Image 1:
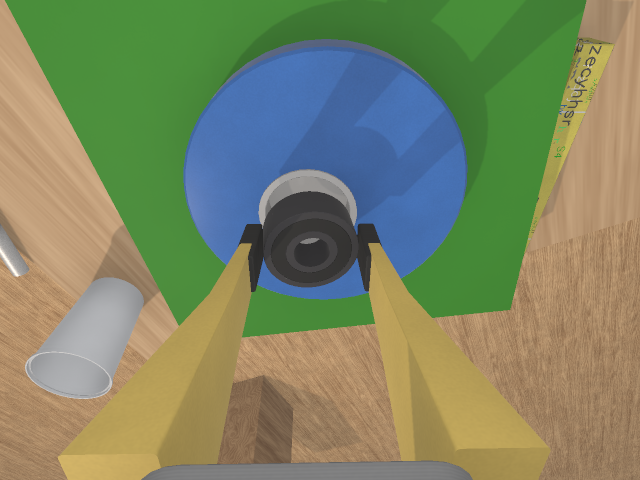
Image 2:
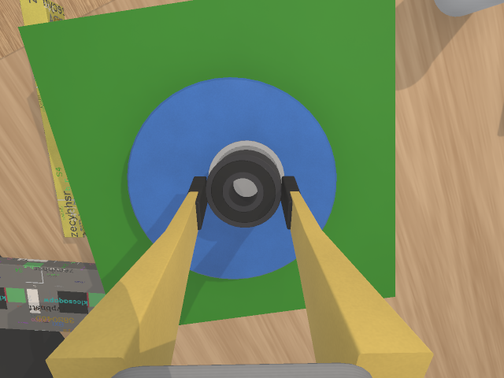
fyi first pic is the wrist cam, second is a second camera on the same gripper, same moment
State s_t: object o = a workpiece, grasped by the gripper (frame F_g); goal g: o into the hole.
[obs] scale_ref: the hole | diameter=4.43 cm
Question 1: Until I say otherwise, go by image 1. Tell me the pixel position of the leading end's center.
(307, 230)
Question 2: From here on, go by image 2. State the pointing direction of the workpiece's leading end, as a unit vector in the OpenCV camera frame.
[0.09, -0.27, 0.96]
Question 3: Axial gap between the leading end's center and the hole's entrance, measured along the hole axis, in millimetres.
14.0 mm
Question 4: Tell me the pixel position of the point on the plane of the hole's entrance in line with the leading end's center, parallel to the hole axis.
(246, 178)
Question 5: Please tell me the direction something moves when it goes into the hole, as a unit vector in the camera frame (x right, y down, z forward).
[-0.02, -0.28, 0.96]
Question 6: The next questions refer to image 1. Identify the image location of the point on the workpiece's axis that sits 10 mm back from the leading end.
(310, 242)
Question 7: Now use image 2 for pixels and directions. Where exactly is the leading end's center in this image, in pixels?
(246, 184)
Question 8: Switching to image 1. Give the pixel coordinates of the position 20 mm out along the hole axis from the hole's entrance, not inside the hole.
(307, 237)
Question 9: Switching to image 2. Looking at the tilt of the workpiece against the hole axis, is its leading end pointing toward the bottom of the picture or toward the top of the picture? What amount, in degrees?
0 deg
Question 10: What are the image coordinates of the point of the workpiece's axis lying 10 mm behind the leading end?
(244, 188)
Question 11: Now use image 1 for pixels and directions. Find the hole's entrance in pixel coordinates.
(307, 215)
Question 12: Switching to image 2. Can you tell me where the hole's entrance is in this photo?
(246, 178)
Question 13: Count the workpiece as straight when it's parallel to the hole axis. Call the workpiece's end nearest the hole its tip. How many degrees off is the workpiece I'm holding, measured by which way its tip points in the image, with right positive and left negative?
6°
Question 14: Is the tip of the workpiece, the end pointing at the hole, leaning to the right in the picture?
Yes
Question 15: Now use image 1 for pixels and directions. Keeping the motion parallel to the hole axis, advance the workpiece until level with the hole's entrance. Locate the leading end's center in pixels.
(307, 215)
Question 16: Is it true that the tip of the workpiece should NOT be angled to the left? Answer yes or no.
yes
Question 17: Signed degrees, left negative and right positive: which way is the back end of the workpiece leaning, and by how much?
+6°
